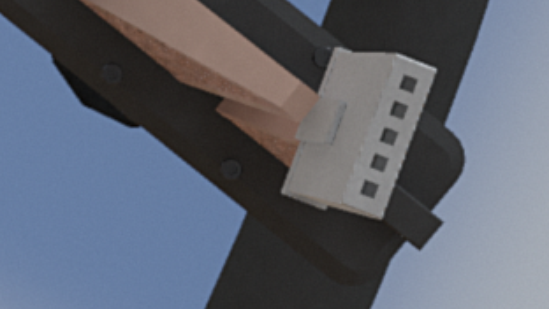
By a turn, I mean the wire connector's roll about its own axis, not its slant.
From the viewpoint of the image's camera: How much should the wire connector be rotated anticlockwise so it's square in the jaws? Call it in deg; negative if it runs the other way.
-18
